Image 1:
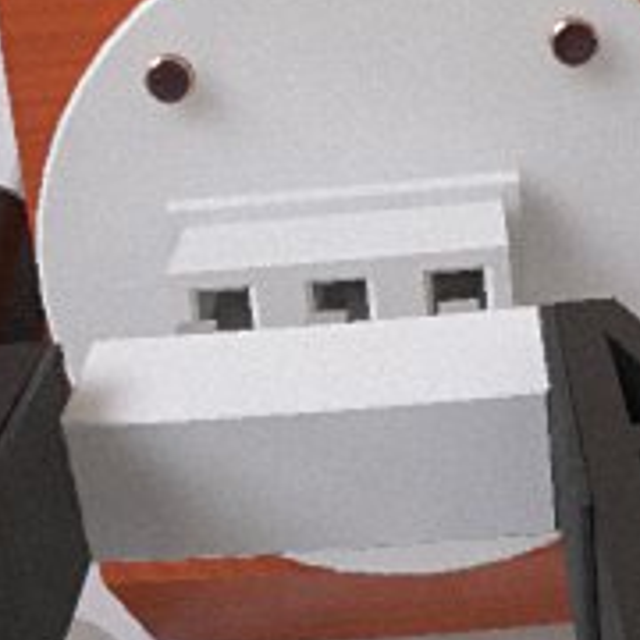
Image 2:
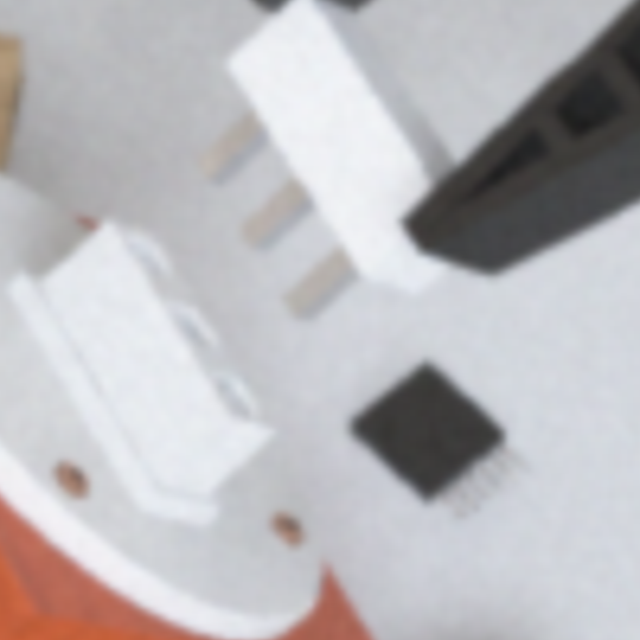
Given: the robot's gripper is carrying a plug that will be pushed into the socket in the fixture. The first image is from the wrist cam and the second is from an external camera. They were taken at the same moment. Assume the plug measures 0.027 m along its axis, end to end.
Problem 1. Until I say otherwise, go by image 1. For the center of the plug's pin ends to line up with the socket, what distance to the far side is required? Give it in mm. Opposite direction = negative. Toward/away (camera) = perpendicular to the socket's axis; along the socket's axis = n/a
4.6
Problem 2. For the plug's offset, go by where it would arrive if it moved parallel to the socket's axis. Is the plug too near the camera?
Yes
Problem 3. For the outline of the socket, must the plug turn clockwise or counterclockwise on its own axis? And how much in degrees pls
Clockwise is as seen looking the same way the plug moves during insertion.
0°
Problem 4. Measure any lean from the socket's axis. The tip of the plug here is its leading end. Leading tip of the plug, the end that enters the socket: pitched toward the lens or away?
Toward the lens
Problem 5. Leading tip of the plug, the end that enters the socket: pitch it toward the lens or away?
Away
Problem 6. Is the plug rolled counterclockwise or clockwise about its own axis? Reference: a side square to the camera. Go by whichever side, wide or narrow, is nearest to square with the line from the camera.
Counterclockwise
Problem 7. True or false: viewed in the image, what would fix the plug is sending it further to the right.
True
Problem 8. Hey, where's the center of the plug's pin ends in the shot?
[329, 329]
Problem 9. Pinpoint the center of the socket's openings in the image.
[341, 308]
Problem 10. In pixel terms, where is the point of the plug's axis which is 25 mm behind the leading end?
[312, 469]
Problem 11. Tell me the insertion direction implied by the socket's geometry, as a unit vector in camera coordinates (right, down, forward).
[-0.01, -0.24, 0.97]
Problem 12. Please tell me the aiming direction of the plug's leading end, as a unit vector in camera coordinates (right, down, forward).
[-0.01, -0.26, 0.97]
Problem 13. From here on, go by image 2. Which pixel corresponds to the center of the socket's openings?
[192, 323]
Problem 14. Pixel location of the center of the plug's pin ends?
[251, 241]
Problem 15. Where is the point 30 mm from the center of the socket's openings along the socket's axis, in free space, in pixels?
[349, 174]
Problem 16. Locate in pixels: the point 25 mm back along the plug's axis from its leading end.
[388, 115]
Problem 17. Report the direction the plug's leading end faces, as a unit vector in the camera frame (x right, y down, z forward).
[-0.70, 0.65, 0.29]
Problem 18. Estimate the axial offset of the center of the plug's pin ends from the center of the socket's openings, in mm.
15.4 mm
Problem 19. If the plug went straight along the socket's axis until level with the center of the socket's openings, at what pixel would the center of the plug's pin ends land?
[171, 317]
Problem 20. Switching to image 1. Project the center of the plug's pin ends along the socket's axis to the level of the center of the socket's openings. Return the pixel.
[337, 266]
